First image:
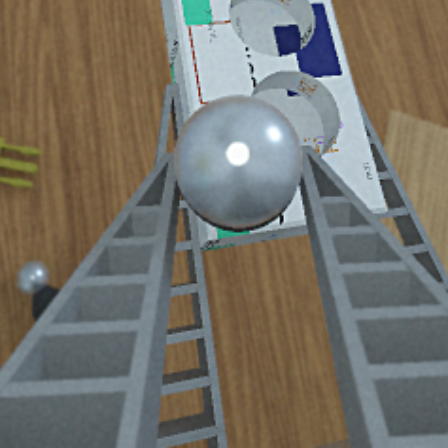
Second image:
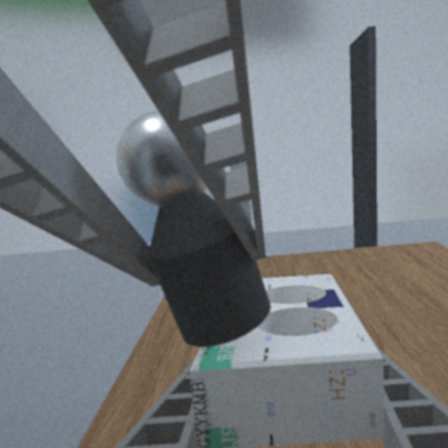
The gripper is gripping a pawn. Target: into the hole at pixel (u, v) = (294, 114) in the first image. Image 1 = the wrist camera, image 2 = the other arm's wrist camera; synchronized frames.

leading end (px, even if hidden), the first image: x=239, y=173
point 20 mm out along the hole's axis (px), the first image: x=324, y=79
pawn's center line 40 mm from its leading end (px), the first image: x=238, y=156
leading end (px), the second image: x=227, y=320
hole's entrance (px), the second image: x=297, y=320
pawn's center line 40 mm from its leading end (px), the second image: x=156, y=132
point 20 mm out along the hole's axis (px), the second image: x=292, y=238
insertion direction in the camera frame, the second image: [0.06, 0.99, 0.16]
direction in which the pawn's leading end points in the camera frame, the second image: [0.28, 0.91, 0.30]
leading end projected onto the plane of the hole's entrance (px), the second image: x=229, y=343
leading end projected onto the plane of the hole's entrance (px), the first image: x=233, y=180

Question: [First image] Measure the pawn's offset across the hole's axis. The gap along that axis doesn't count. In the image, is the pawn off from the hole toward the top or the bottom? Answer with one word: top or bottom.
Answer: bottom

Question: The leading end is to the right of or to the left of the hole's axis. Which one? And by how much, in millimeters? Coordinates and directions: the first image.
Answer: left, 13 mm

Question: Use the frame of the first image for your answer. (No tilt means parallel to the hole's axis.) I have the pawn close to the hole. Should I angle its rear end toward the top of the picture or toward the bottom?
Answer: Top

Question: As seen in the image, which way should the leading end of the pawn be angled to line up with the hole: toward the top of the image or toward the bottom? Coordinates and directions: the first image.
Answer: bottom

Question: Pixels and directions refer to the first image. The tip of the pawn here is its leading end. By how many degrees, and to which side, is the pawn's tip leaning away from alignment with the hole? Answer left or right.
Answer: 11.4 degrees, right

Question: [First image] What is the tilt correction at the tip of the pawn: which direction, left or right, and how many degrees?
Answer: Left, 11.4°

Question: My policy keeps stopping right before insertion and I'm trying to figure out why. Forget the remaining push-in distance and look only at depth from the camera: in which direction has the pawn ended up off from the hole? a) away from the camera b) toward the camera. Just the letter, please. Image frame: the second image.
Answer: b

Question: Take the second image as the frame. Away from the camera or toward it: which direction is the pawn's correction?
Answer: Away from the camera.

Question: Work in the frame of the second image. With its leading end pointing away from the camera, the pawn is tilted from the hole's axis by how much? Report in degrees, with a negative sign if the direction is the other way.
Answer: 7.8

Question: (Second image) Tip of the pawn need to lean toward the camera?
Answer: Yes
